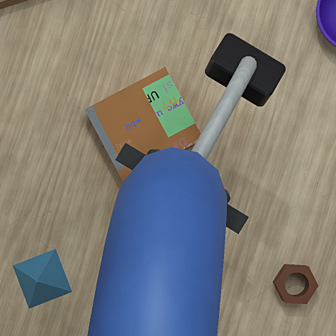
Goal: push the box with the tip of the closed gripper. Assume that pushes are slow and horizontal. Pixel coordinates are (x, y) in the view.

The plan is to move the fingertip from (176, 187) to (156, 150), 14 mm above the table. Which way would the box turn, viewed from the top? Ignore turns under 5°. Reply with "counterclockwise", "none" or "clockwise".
none
